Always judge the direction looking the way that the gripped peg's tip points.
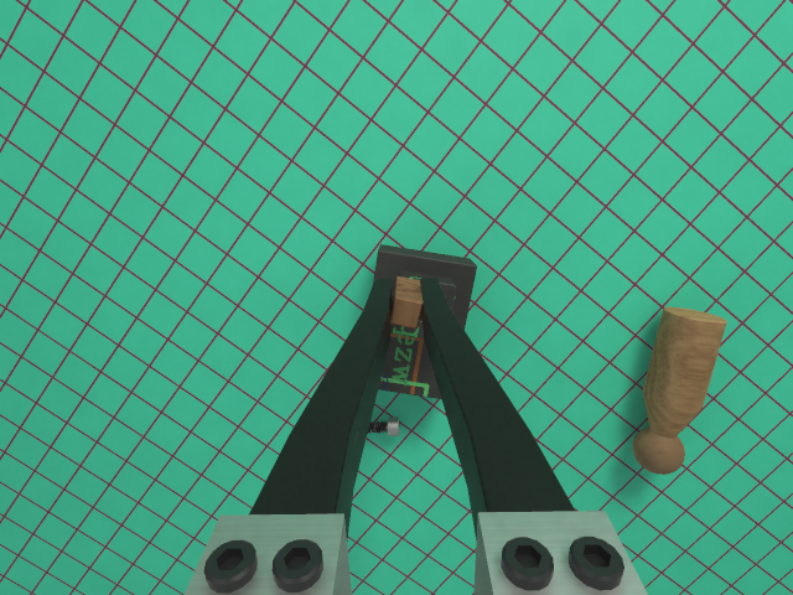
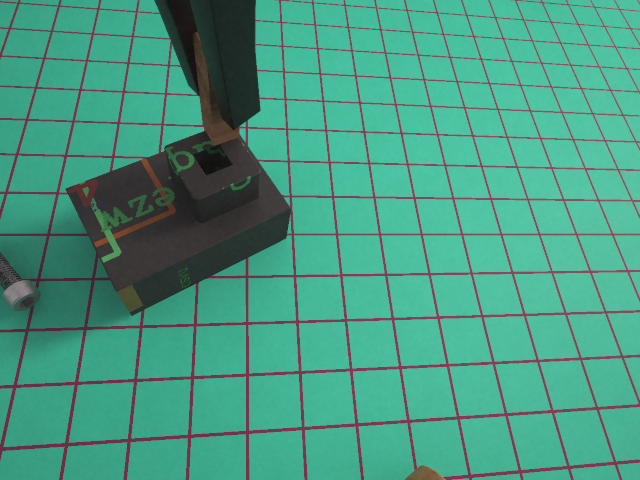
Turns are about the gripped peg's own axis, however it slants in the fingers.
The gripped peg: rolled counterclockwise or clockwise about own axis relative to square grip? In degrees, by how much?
clockwise, 13°
